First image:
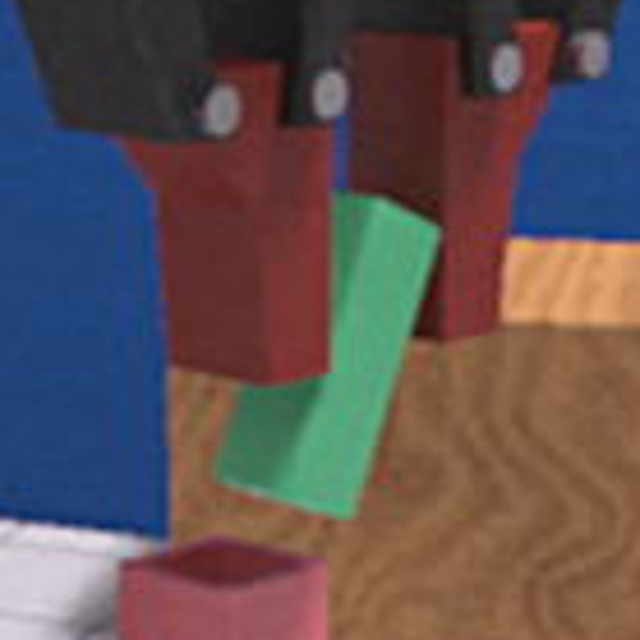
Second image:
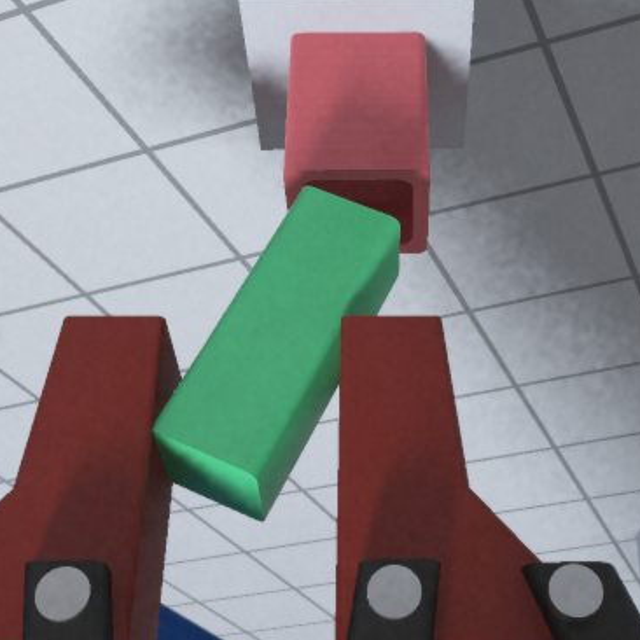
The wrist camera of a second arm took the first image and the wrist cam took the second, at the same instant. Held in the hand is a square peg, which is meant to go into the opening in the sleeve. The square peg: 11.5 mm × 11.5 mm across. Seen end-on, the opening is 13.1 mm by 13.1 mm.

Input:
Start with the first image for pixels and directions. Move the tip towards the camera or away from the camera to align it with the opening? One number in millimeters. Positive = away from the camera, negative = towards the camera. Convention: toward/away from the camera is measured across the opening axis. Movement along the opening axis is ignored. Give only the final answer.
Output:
5.2
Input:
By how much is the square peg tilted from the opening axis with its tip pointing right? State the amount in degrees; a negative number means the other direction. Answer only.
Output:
-16.8
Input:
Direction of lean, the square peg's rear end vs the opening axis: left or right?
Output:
Right
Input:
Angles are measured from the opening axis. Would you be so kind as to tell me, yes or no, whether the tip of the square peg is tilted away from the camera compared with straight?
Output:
No
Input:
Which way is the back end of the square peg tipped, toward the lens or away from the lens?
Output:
Away from the lens
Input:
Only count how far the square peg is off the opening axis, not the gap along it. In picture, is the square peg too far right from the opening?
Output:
Yes
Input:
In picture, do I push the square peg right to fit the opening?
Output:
No
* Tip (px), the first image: [281, 499]
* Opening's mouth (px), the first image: [221, 563]
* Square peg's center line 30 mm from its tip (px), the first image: [365, 226]
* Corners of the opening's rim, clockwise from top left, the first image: [135, 563], [218, 538], [308, 562], [224, 588]
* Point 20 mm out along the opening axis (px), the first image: [222, 381]
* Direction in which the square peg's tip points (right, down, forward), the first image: [-0.30, 0.96, -0.01]
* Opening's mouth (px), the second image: [358, 214]
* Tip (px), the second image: [351, 232]
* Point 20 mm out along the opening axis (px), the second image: [356, 360]
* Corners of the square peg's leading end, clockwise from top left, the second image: [302, 182], [400, 219], [398, 280], [307, 245]
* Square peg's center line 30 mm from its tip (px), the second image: [217, 461]
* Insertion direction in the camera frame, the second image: [-0.01, -0.83, 0.56]
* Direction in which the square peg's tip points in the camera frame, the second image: [0.41, -0.75, 0.52]
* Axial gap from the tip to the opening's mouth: 8.6 mm
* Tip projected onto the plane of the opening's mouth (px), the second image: [352, 171]
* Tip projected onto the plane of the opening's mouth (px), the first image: [280, 577]
